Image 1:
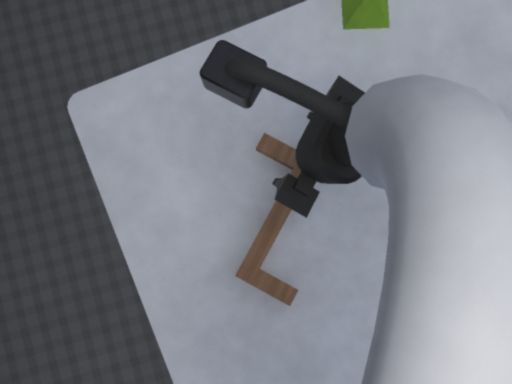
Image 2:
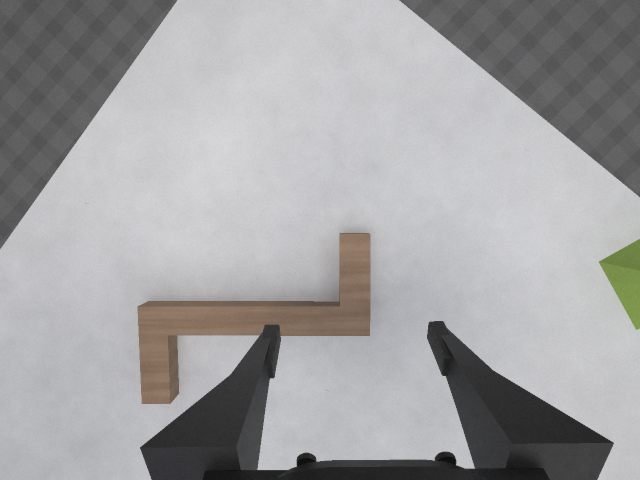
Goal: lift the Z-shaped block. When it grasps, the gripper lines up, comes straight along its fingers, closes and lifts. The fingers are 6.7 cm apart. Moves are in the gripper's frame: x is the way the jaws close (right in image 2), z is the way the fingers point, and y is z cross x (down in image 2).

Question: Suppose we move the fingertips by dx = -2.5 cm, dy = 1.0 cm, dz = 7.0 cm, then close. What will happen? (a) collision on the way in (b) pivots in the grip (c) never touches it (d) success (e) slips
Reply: a
